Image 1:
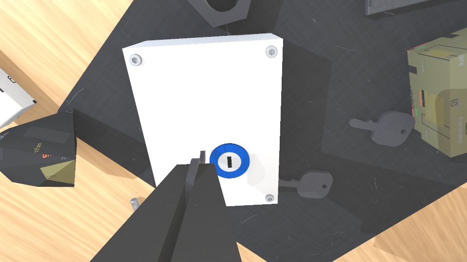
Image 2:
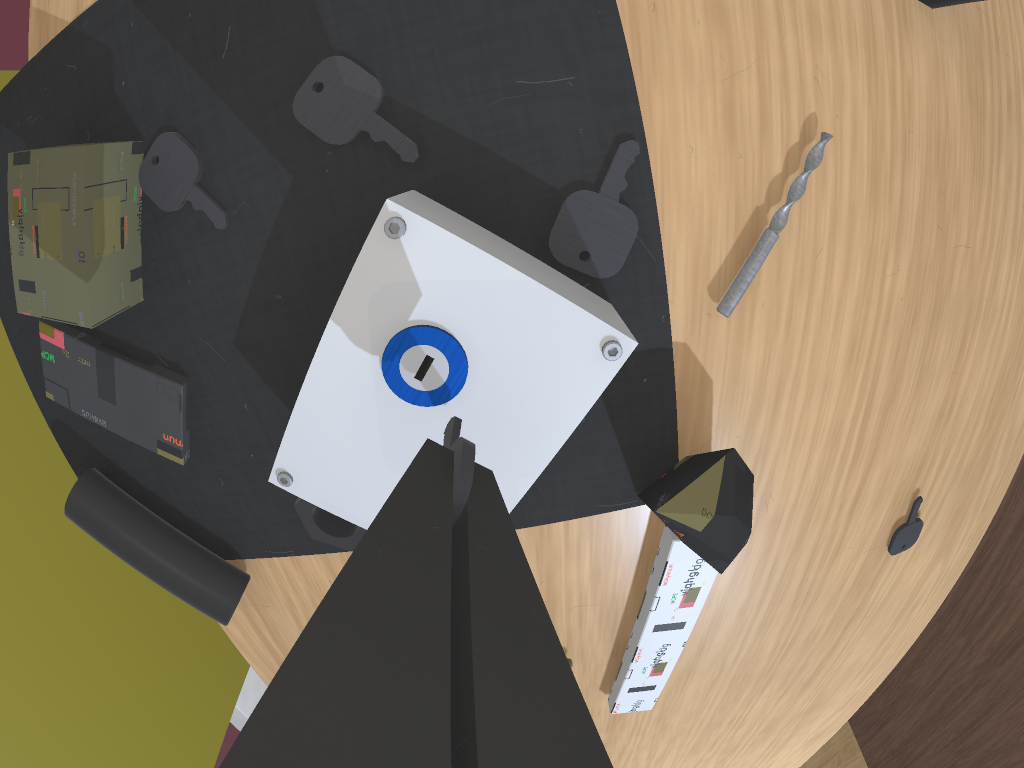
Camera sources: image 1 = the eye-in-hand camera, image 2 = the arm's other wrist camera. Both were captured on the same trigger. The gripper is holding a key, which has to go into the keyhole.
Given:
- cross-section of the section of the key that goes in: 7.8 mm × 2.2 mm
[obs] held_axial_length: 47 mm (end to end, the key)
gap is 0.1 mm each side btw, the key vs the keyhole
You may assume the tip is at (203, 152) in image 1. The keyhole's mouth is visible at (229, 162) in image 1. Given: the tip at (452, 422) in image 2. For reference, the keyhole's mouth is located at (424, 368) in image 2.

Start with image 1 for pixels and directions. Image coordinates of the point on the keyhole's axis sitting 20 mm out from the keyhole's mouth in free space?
(229, 183)
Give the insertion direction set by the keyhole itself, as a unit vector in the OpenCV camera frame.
[-0.02, -0.44, 0.90]
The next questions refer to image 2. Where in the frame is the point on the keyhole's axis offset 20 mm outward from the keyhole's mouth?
(411, 403)
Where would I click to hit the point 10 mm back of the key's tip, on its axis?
(449, 442)
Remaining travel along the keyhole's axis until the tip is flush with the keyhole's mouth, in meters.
0.0030 m
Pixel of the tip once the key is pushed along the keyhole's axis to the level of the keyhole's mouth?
(453, 417)
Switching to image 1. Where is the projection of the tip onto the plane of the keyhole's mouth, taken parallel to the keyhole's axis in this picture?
(203, 149)
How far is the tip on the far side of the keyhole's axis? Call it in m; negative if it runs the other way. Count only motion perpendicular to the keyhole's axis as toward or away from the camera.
-0.0071
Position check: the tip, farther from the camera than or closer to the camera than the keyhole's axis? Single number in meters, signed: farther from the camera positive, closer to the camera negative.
-0.0071
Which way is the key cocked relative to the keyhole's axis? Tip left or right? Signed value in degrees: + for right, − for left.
0.0
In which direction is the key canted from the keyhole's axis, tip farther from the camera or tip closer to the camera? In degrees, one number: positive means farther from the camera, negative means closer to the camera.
0.0
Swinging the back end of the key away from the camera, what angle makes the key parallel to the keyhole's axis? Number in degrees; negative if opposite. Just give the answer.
0.0
